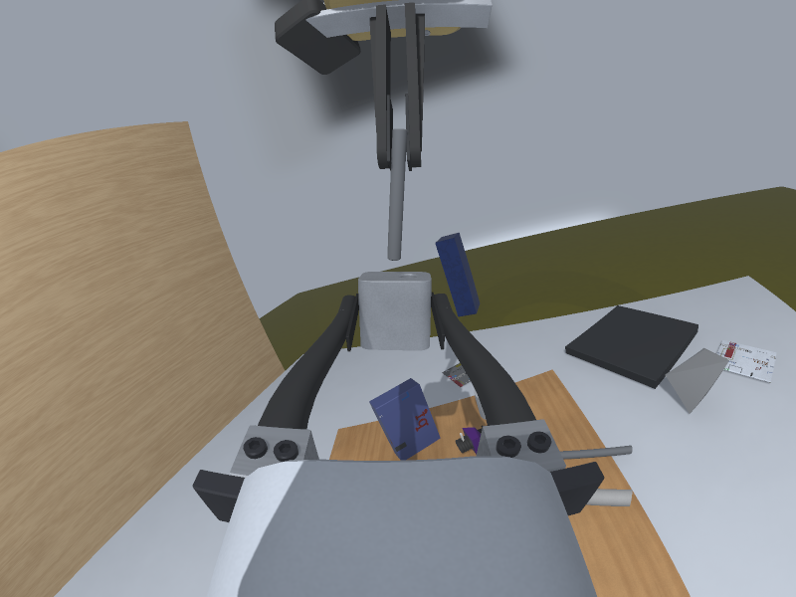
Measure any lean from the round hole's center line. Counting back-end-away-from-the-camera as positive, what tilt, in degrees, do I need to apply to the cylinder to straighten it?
8 degrees
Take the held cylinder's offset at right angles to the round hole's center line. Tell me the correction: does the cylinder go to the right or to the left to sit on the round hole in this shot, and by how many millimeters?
To the right, 7 millimeters
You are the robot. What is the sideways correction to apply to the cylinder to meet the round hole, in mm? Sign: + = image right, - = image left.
+7 mm
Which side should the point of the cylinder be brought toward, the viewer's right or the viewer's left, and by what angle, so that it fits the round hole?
The viewer's right, 3°
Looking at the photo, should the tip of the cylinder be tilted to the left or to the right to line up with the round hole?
To the right.
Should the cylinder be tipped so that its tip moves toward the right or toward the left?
Its tip should move toward the right.
